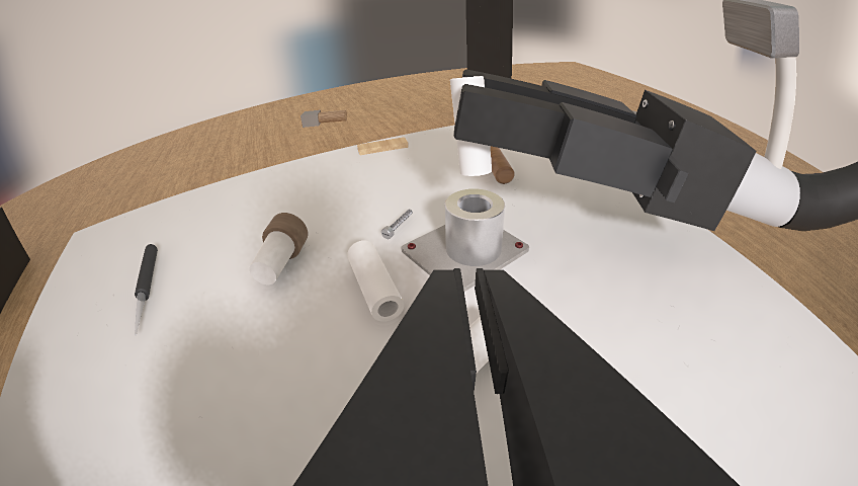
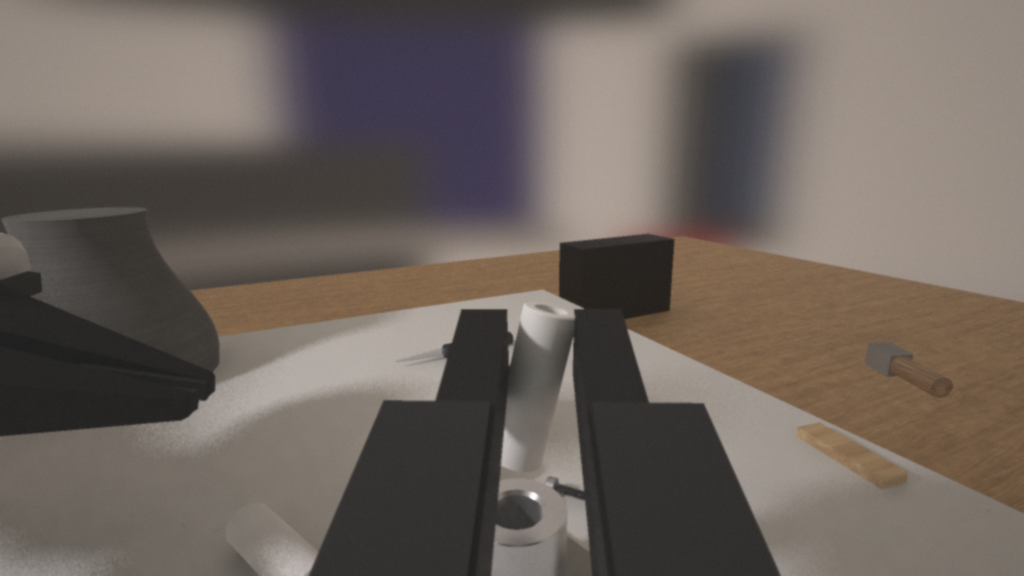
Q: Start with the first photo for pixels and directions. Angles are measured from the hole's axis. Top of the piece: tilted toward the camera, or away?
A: Away
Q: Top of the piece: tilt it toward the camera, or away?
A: Toward
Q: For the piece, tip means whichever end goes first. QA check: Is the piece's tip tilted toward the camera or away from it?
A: The tip is tilted 13° toward the camera.
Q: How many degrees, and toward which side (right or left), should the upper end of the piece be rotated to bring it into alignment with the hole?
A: 6° to the right
